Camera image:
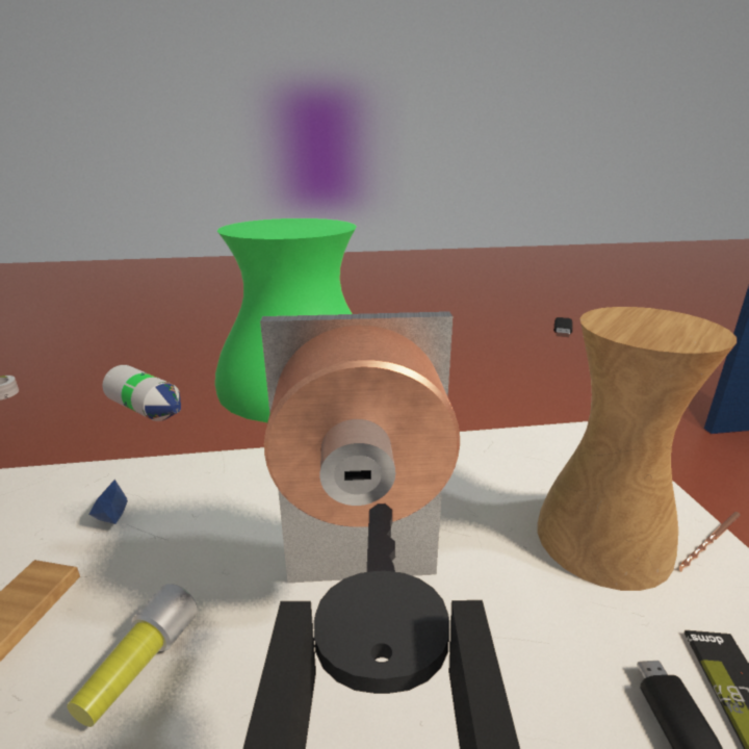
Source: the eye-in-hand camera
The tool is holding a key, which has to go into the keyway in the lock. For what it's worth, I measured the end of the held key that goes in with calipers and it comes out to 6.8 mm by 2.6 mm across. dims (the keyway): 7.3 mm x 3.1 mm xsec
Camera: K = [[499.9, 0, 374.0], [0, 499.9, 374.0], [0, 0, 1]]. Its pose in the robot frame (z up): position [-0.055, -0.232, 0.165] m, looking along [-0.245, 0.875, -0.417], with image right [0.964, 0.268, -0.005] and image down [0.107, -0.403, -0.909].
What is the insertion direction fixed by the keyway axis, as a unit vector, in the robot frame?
[-0.33, 0.94, 0.00]
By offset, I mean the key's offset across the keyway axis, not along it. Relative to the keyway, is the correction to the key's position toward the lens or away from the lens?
Toward the lens
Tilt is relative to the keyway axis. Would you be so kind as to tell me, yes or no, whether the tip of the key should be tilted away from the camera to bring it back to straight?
No
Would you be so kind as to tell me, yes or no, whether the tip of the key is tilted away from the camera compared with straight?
Yes
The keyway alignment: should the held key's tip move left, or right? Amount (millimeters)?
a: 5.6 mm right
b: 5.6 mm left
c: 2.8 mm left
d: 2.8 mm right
b
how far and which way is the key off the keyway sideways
5.6 mm right
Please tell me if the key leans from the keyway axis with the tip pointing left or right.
right
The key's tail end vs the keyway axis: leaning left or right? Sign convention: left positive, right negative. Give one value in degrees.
4
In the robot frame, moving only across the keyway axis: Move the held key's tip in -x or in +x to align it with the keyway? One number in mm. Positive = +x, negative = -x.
-6.0
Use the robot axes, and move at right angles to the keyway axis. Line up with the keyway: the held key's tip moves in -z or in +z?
+z
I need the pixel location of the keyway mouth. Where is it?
[357, 475]
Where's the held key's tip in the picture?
[381, 507]
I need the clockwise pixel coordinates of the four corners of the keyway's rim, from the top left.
[344, 471], [371, 469], [371, 479], [344, 480]
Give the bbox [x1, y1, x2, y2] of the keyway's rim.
[344, 469, 371, 480]
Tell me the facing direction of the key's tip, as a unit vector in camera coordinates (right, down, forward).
[0.01, -0.32, 0.95]
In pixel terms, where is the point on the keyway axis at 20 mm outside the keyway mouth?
[361, 526]
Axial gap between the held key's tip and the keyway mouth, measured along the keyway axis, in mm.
1.2 mm
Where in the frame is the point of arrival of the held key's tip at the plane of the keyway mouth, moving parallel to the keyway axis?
[381, 504]
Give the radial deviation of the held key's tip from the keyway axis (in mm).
12.0 mm
